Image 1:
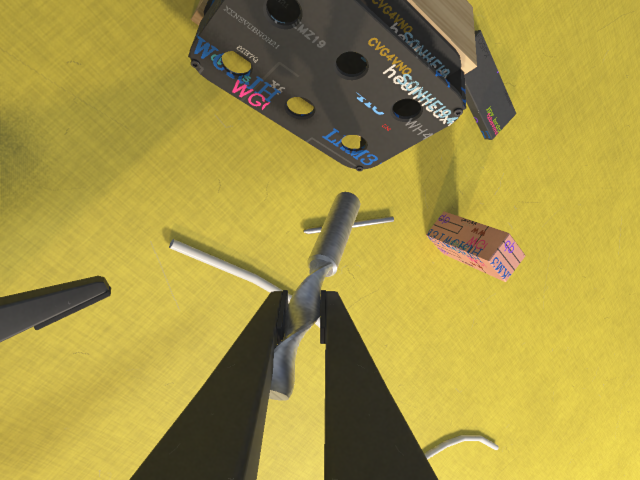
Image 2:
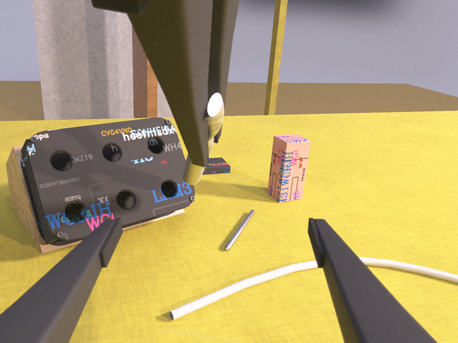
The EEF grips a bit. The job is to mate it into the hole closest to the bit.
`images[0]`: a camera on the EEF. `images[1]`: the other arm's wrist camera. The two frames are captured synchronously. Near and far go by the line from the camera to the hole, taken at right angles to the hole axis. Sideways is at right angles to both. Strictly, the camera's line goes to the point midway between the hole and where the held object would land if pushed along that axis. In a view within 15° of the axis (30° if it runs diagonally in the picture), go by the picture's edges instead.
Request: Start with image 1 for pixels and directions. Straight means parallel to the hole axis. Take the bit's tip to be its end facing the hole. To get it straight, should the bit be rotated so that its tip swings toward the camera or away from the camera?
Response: Toward the camera
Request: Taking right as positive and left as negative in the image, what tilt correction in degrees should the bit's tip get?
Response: -10°
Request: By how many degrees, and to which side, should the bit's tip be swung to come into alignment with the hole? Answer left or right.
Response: 10 degrees, left
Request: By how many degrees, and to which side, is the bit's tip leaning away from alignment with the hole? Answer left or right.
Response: 10 degrees, right
